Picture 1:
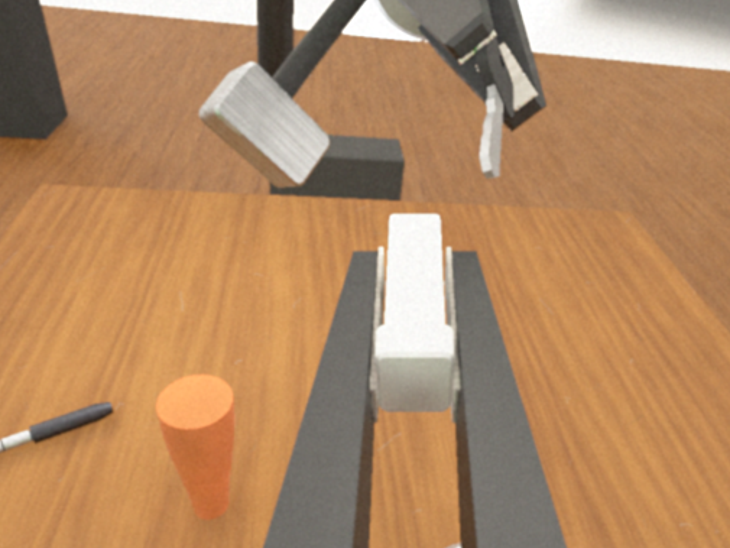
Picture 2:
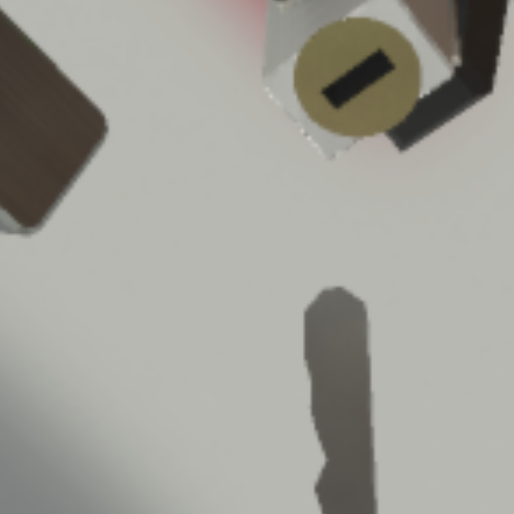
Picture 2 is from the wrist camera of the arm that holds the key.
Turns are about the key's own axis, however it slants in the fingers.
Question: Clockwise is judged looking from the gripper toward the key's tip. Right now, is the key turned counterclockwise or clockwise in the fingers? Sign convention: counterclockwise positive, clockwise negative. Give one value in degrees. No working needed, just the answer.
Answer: 12
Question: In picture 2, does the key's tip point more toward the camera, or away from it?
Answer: Away
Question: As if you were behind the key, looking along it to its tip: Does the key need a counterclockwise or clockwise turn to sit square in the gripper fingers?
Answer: Clockwise
